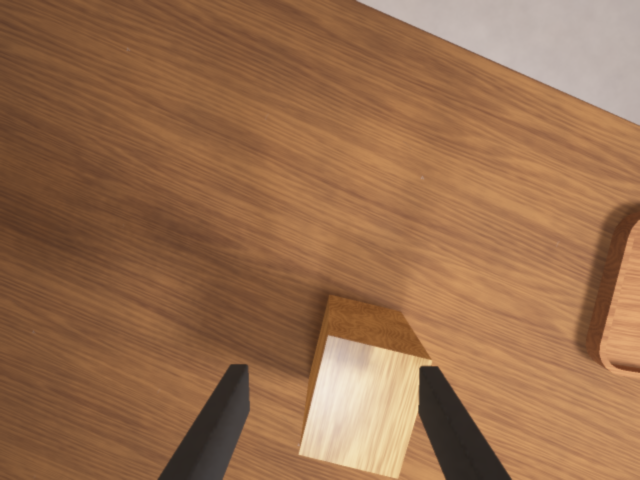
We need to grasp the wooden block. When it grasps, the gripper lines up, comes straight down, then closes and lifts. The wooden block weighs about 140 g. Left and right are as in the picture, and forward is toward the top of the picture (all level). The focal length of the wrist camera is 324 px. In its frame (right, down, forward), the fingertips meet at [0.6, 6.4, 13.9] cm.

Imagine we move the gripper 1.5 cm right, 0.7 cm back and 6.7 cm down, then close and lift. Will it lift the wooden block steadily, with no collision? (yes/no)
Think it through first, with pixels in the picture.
Open fingertips: [299, 339] and [413, 340]
Their height above the table: 2.3 cm
Way in: clear.
The fingers overlap it by 4.8 cm from their tips.
Width at the pads: 5.5 cm
Once gripped, the pads press on it about 10° from head-on.
Weight: about 140 g
Center of mass: [358, 371], 1.5 cm horizontally from the middle of where it's gripped
The pads can hold that.
Answer: yes

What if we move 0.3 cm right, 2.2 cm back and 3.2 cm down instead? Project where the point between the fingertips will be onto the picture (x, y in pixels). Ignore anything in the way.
[338, 393]

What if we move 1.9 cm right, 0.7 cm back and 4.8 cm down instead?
[365, 352]

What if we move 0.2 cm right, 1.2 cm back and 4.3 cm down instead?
[335, 365]

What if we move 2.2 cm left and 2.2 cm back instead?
[281, 434]
